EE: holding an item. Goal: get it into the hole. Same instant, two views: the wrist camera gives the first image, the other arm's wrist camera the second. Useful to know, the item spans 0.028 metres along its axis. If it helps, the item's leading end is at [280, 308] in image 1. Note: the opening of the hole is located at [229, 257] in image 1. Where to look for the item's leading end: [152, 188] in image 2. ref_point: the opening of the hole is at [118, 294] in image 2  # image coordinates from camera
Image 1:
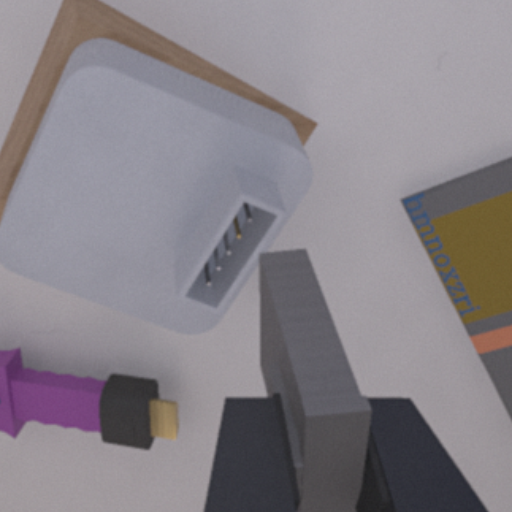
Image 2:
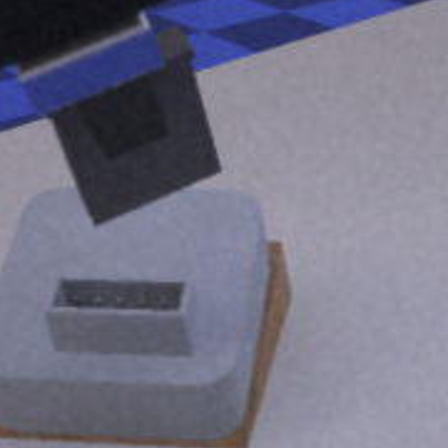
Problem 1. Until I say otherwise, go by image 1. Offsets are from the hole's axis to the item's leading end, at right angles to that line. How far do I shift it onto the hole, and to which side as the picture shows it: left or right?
6 mm to the left
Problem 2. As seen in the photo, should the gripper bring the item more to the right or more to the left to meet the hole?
It should bring it more to the left.
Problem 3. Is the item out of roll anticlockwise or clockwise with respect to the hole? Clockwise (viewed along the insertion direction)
Anticlockwise
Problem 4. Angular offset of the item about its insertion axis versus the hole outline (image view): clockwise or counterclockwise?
counterclockwise
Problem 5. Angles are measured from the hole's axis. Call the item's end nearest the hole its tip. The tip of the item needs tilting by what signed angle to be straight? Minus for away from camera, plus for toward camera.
-6°
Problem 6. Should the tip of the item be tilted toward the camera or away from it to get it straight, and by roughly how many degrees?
Away from the camera, 6°
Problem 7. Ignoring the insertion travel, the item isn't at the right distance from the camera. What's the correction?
Move it farther from the camera.
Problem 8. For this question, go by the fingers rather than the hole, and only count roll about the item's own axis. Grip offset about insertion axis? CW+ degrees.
-6°
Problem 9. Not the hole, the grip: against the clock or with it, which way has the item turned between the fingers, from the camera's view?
against
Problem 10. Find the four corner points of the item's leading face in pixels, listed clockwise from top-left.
[259, 251], [305, 246], [300, 358], [259, 362]
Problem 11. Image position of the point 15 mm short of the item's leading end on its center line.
[304, 388]
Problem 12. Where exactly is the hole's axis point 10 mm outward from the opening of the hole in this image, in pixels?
[236, 289]
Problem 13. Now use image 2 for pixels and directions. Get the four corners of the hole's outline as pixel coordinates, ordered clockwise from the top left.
[59, 278], [185, 282], [179, 310], [51, 306]
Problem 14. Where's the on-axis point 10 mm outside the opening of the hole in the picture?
[109, 257]
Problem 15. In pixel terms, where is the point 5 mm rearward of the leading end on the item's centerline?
[145, 168]
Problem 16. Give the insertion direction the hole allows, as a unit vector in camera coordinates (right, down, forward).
[0.13, 0.75, 0.65]
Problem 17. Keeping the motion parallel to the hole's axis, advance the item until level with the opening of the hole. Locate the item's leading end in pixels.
[173, 294]
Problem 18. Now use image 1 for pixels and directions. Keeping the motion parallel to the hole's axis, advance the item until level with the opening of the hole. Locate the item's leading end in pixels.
[254, 214]
